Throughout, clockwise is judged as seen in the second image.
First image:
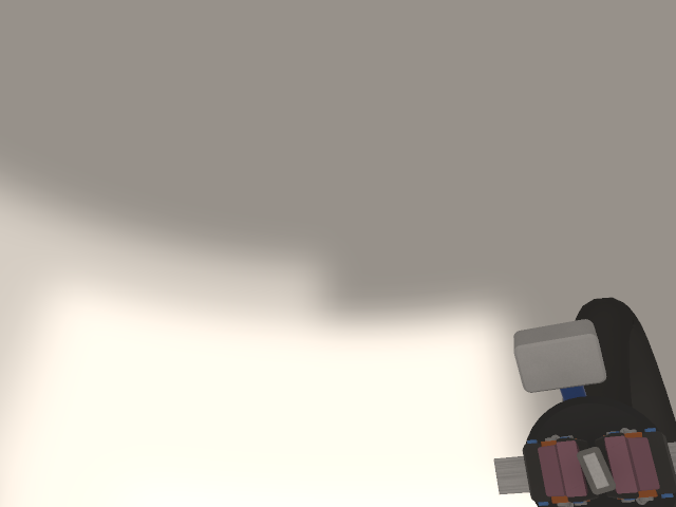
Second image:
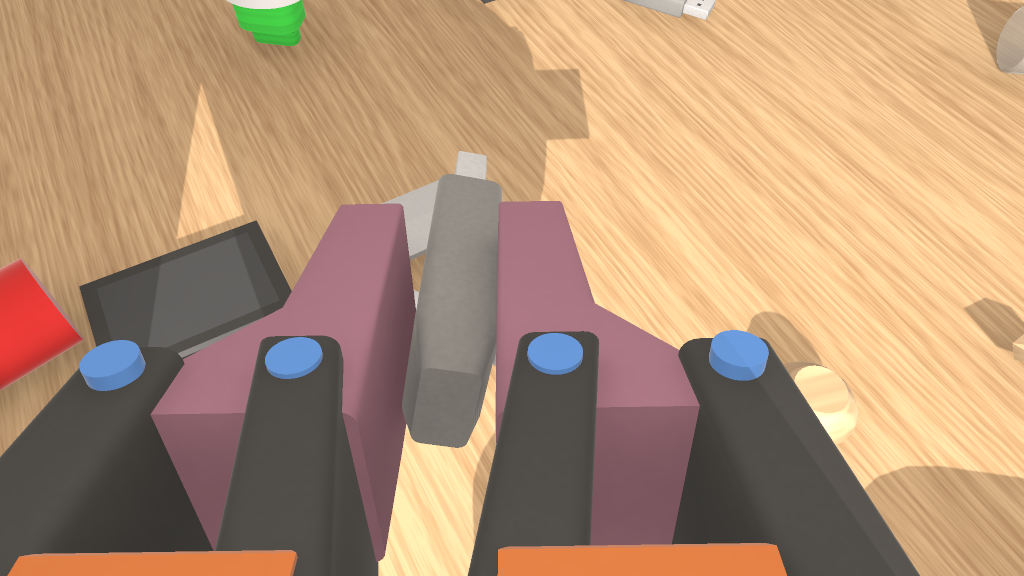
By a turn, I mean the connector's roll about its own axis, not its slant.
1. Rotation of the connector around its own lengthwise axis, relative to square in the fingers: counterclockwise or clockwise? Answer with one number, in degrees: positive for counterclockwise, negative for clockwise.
-12
